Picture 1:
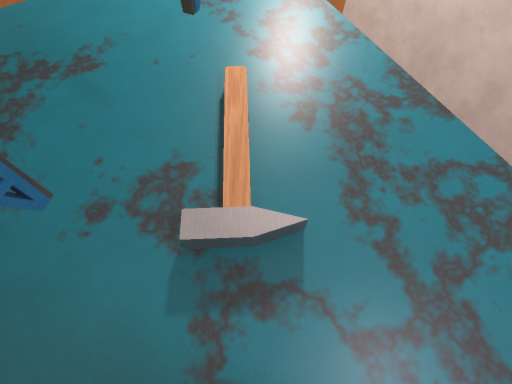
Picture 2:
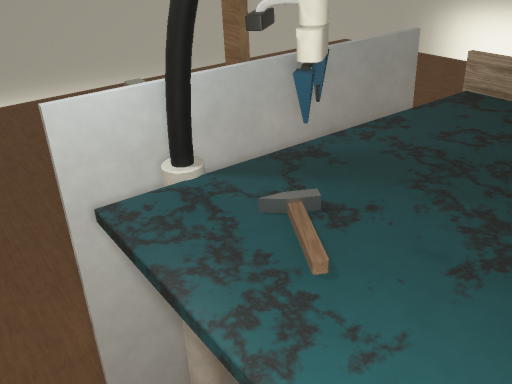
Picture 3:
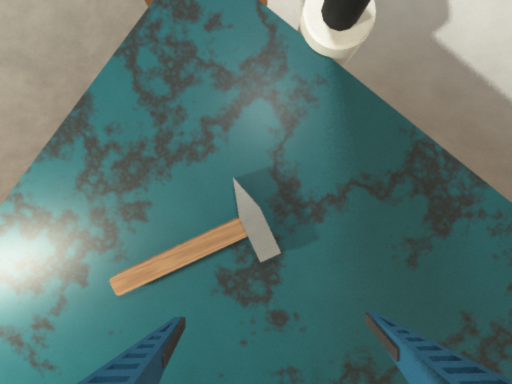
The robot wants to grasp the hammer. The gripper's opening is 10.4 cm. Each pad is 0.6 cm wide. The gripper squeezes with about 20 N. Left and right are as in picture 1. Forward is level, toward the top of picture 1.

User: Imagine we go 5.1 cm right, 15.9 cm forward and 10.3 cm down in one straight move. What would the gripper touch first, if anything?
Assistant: Nothing
